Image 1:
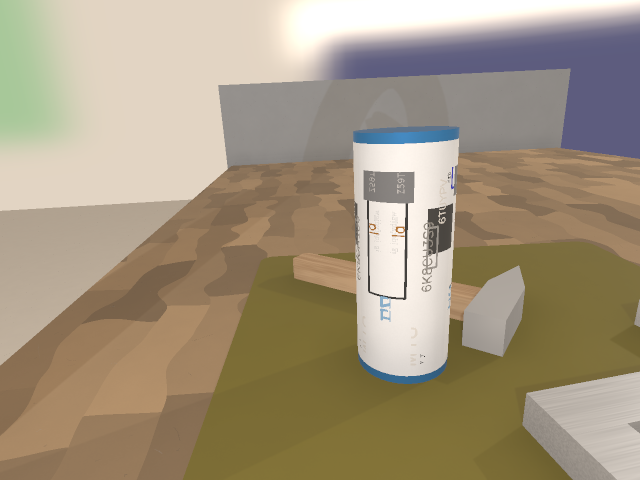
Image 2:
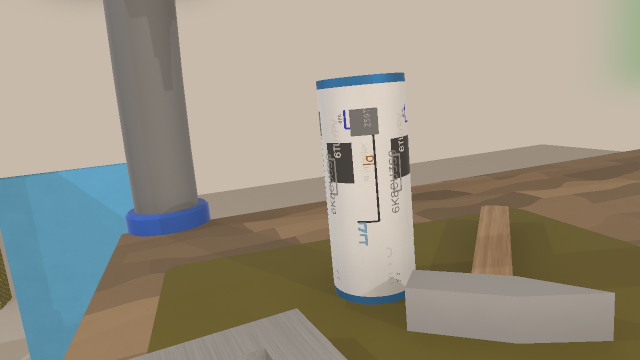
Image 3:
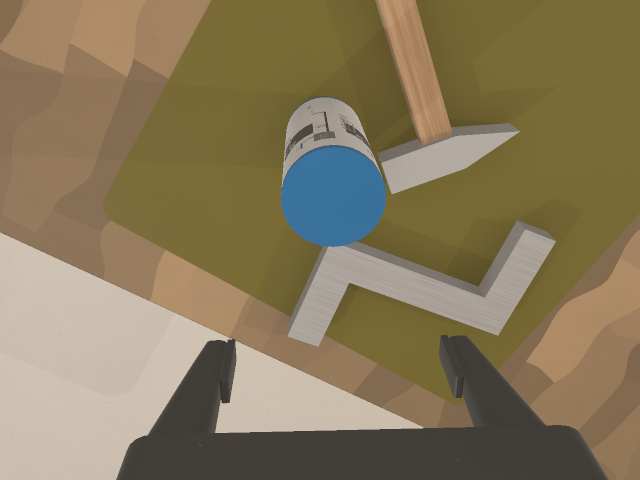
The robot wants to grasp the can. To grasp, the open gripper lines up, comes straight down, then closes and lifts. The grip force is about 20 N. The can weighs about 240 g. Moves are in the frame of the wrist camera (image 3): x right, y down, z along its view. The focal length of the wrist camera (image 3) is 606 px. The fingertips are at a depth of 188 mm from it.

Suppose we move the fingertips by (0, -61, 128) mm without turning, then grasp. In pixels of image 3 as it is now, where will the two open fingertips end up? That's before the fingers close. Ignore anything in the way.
(270, 187) and (391, 186)

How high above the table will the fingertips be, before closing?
121 mm

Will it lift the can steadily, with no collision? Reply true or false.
true

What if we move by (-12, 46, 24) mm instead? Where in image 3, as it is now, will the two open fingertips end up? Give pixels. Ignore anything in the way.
(210, 468) and (390, 464)

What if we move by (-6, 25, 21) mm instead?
(228, 410) and (411, 406)
